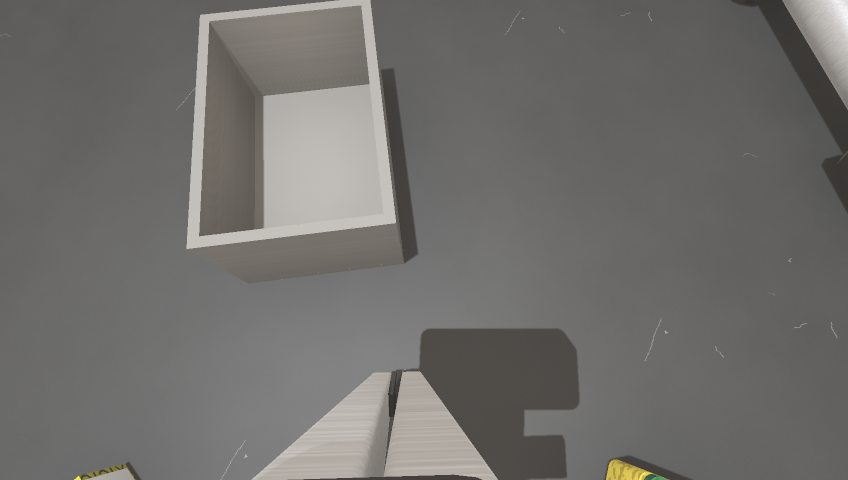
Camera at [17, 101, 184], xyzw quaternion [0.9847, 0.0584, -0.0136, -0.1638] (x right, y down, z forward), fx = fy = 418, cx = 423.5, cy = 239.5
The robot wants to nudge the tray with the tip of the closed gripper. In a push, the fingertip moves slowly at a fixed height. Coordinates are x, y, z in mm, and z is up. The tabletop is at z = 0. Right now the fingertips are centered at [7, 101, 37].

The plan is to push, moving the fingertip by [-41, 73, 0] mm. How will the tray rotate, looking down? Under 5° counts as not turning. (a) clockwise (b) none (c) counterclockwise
b

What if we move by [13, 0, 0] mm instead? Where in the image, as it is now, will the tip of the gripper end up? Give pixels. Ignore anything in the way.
[436, 386]

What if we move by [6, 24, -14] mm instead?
[423, 318]

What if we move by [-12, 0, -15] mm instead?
[367, 377]

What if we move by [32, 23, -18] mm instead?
[491, 330]

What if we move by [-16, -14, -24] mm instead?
[355, 414]
